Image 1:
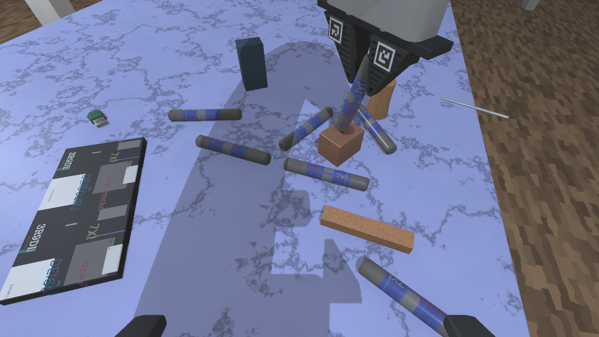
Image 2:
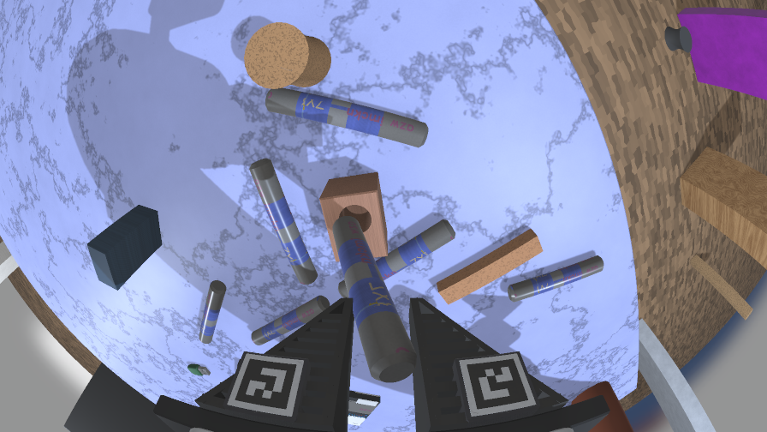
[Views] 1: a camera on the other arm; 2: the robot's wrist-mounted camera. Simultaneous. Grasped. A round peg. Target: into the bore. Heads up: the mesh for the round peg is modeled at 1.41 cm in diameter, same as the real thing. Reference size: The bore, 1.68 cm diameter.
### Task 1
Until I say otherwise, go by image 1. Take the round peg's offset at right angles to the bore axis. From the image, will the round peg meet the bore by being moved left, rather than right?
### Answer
No
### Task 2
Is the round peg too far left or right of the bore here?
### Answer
left
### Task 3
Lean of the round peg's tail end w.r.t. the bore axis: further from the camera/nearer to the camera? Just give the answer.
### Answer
Nearer
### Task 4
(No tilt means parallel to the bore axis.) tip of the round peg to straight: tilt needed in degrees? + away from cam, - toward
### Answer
-10°
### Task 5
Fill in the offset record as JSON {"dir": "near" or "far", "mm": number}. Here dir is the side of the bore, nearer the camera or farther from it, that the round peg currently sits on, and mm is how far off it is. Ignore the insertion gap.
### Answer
{"dir": "far", "mm": 1.2}
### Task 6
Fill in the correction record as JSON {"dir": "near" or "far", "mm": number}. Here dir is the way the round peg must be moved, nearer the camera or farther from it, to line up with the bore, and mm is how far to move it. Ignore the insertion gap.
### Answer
{"dir": "near", "mm": 1.2}
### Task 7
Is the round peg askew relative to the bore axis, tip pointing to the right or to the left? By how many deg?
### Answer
11° left
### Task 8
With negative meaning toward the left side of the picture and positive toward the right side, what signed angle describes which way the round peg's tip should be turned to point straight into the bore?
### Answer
+11°
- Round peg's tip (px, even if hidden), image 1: x=341, y=127
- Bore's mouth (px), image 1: x=346, y=129
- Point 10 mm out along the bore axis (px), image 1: x=347, y=122
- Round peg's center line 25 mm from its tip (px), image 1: x=348, y=111
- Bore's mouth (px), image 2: x=355, y=219
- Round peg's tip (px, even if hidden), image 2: x=345, y=226
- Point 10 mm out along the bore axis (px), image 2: x=353, y=229
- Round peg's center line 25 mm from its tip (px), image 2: x=354, y=252
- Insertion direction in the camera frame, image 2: [0.00, -0.45, 0.89]
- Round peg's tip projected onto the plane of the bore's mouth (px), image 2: x=345, y=225
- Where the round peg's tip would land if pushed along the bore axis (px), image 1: x=341, y=128
